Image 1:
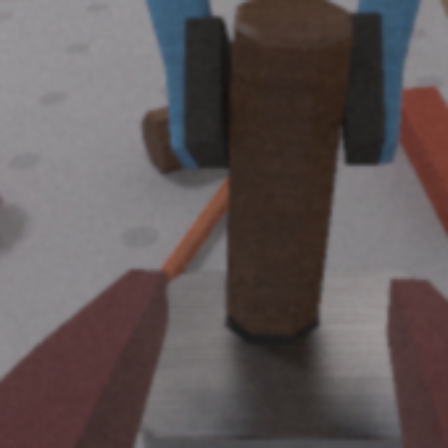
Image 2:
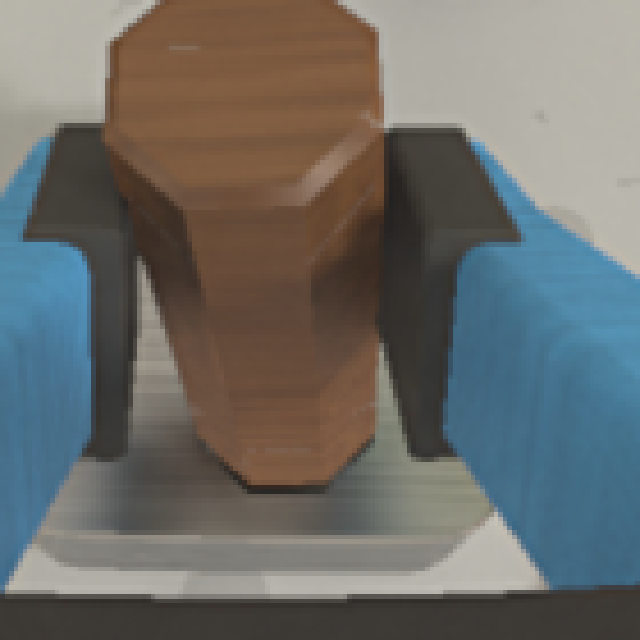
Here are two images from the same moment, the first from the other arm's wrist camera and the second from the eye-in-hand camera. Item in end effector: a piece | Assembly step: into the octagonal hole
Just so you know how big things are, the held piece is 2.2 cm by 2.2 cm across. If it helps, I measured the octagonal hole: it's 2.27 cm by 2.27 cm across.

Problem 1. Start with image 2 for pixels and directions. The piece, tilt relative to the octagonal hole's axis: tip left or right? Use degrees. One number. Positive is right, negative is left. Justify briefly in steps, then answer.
Tip at [287, 403]
50 mm back along its center line: [262, 226]
If it were straight, that would be at [319, 266]
The difference has a component of 64.7 px left
At about 10.63 px/mm, that's 64.7 / 10.63 = 6.1 mm
Its rear end leans asin(6.1 / 50) = 7° that way, so its tip points right
Answer: 7

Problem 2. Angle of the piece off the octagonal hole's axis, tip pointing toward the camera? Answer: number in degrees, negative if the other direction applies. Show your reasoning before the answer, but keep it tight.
Tip at [287, 403]
50 mm back along its center line: [262, 226]
If it were straight, that would be at [319, 266]
The difference has a component of 27.9 px away from the camera
At about 9.91 px/mm, that's 27.9 / 9.91 = 2.8 mm
Its rear end leans asin(2.8 / 50) = 3° that way, so its tip points toward the camera
Answer: 3
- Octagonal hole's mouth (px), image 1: [273, 313]
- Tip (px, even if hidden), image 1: [272, 304]
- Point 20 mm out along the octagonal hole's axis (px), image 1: [268, 246]
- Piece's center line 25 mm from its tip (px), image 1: [278, 223]
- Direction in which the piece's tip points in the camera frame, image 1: [-0.05, 0.71, 0.70]
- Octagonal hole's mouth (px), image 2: [285, 406]
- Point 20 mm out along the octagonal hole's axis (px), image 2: [296, 362]
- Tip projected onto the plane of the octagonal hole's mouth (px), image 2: [285, 408]
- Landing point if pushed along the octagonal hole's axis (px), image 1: [273, 312]

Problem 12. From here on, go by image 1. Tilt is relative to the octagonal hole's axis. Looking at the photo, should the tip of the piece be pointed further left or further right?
It should be pointed further right.

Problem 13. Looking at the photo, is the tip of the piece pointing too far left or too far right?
It's pointing too far left.
